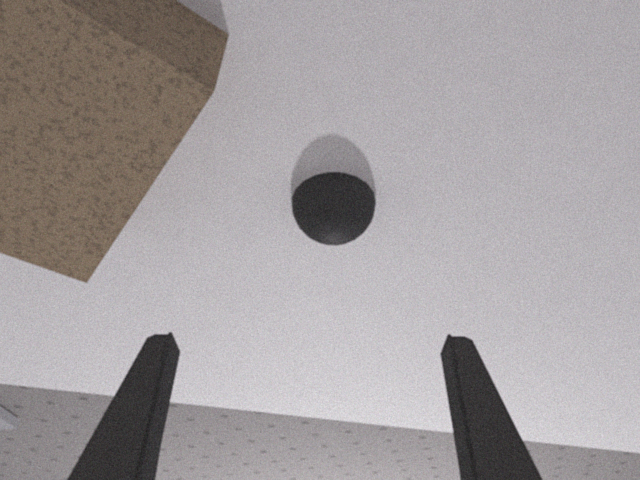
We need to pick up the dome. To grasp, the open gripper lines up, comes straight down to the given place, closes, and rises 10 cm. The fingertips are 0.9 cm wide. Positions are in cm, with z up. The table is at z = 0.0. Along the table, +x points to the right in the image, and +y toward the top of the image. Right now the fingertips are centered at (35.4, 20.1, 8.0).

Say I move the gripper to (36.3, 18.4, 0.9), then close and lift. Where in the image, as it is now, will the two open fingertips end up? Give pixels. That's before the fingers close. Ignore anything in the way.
(249, 190) and (428, 191)

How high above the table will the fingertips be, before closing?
0.9 cm

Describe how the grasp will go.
A finger catches its edge, and pushes it aside.
